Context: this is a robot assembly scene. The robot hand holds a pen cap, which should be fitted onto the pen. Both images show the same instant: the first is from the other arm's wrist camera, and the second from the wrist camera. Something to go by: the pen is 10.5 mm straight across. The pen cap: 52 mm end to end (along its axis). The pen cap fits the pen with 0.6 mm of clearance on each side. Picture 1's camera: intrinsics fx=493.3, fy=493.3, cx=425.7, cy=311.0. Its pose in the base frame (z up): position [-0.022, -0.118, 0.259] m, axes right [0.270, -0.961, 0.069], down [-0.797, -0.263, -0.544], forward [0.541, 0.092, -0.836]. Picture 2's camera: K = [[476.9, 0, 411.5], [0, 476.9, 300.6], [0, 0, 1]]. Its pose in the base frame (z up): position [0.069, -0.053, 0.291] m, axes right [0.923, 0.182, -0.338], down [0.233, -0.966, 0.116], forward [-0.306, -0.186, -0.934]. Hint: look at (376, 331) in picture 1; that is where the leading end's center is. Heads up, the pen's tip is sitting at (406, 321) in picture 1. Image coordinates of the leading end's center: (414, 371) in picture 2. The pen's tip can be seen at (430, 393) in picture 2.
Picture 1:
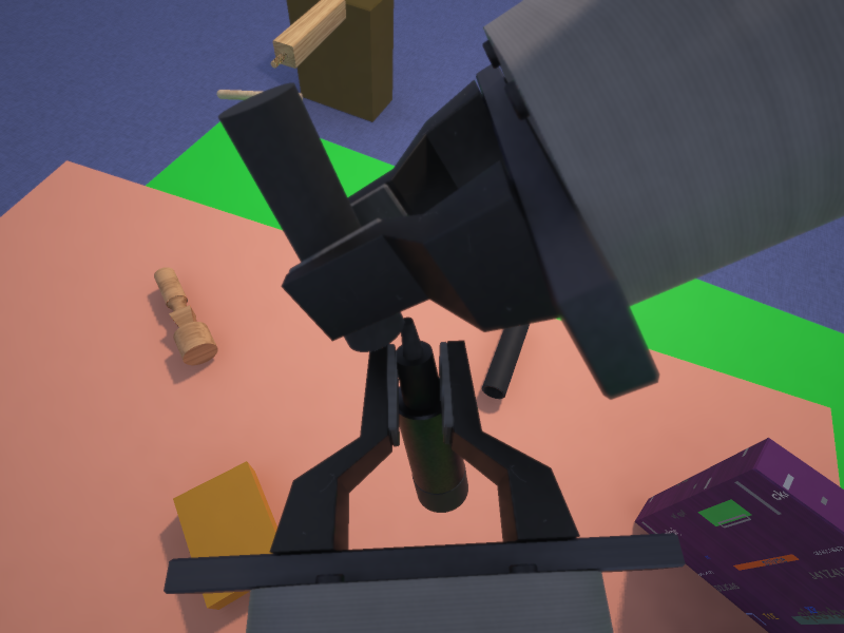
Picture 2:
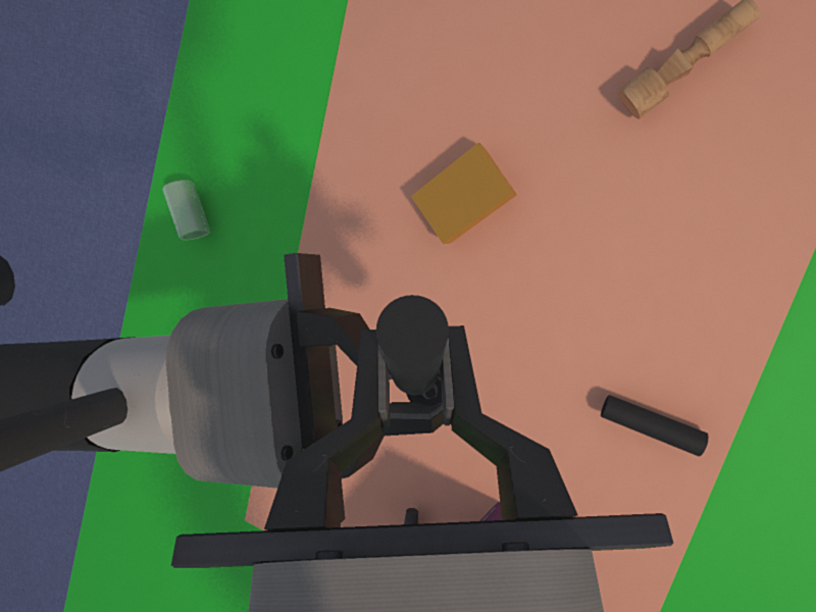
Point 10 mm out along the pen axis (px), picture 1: (398, 285)
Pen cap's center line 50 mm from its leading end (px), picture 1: (262, 112)
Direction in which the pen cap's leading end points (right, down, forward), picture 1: [0.32, 0.76, 0.57]
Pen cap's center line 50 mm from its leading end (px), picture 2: (412, 332)
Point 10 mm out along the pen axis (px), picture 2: (431, 395)
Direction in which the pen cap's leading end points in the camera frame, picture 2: [0.01, 0.29, 0.96]
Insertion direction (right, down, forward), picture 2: [0.00, 0.11, 0.99]
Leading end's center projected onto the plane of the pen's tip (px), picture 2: (414, 371)
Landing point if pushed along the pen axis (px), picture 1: (377, 336)

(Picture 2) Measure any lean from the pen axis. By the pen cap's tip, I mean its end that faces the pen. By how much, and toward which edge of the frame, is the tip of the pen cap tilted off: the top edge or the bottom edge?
11° toward the bottom edge

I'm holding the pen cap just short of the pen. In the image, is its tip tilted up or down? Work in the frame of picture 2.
Down

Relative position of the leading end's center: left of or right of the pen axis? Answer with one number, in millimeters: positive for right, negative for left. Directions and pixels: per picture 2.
-5

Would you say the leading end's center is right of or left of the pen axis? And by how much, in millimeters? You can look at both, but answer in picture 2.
Left, 5 mm

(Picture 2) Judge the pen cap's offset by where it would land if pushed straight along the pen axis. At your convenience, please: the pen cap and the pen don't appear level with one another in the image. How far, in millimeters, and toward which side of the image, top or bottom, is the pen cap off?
Toward the top, 6 mm

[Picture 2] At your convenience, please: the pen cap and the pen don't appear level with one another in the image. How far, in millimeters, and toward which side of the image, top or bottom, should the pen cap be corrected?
Toward the bottom, 6 mm

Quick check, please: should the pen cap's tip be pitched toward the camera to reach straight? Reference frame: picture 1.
No

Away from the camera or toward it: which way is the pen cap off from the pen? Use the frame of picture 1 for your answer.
toward

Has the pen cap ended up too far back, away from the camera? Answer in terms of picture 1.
No
